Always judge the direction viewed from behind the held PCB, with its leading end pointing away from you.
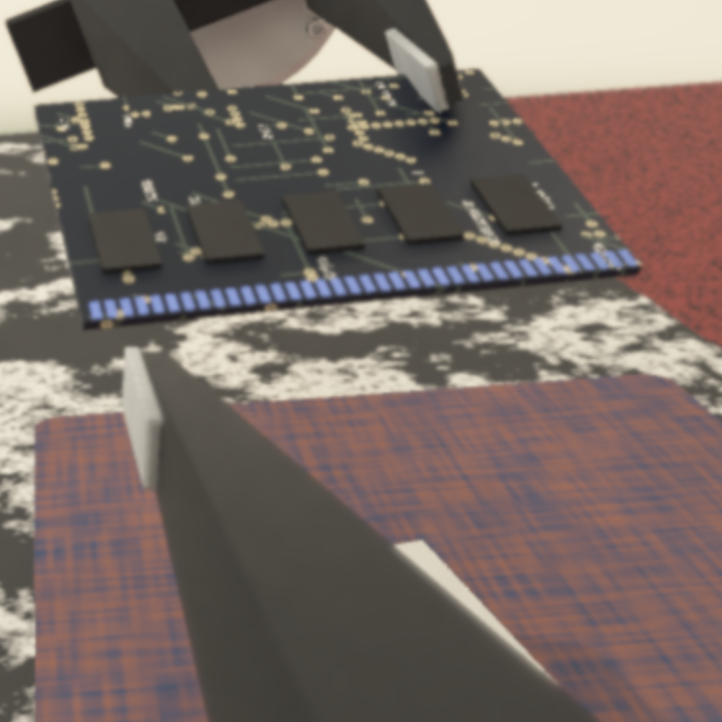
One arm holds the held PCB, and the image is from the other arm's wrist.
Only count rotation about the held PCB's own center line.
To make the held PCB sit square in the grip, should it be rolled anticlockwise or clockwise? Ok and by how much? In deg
Clockwise, 18°
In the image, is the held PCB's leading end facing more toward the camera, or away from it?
Toward
